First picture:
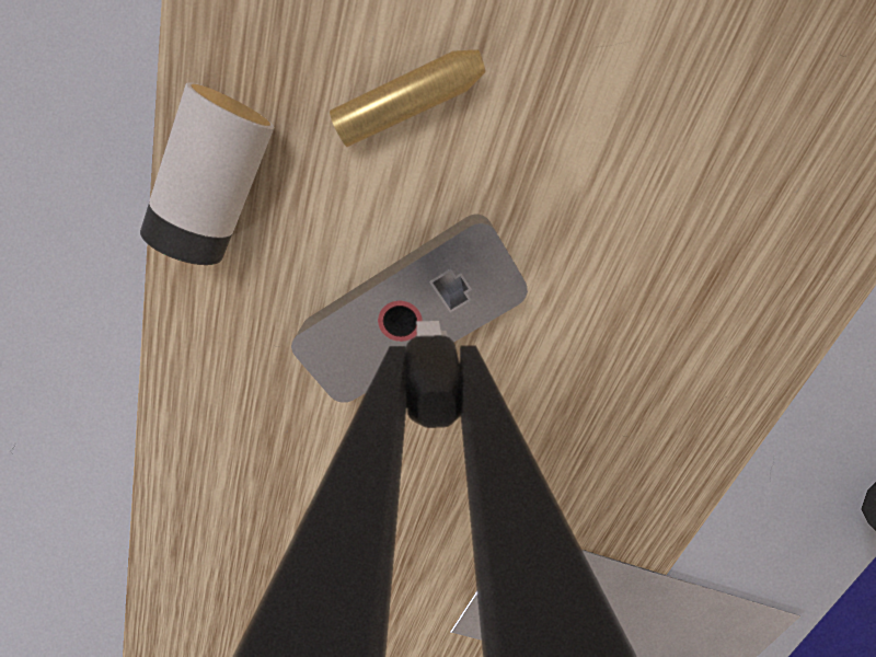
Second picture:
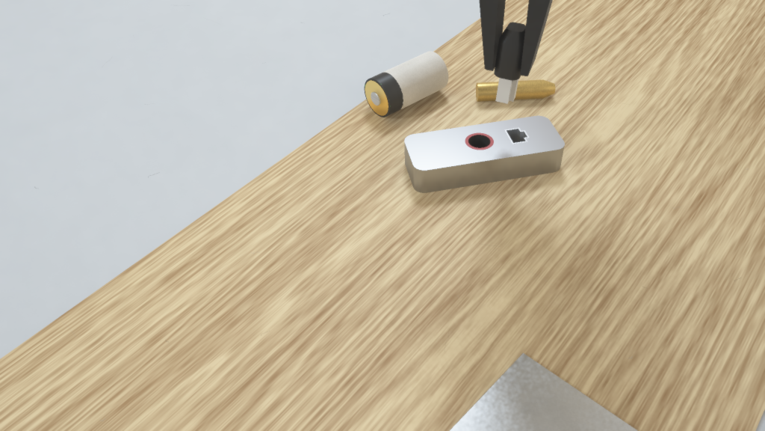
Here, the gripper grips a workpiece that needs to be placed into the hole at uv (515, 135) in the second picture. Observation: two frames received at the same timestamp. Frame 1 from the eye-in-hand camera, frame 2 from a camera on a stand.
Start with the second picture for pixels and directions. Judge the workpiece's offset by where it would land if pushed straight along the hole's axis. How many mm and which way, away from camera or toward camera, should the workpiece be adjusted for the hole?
4.1 mm away from the camera.
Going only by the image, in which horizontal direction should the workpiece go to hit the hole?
Rightward
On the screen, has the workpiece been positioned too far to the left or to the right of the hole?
It has been positioned too far to the left.
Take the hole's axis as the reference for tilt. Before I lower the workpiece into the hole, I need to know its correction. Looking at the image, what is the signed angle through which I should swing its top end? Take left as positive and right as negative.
3°
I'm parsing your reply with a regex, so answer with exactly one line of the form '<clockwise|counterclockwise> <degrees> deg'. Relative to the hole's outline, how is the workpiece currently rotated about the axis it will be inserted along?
clockwise 33 deg
